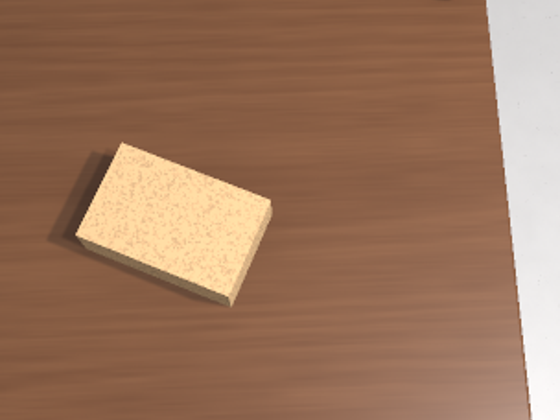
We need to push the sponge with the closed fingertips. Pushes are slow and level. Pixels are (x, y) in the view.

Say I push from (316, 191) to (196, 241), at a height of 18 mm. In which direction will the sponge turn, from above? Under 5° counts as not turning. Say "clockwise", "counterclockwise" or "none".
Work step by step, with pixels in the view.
In the view, it goes mostly left.
The center of mass is at (176, 225). Projected to the push's height, it's at (175, 221).
The push's line passes below the center of mass.
Pushing left, below the center of mass, turns it clockwise.
Answer: clockwise
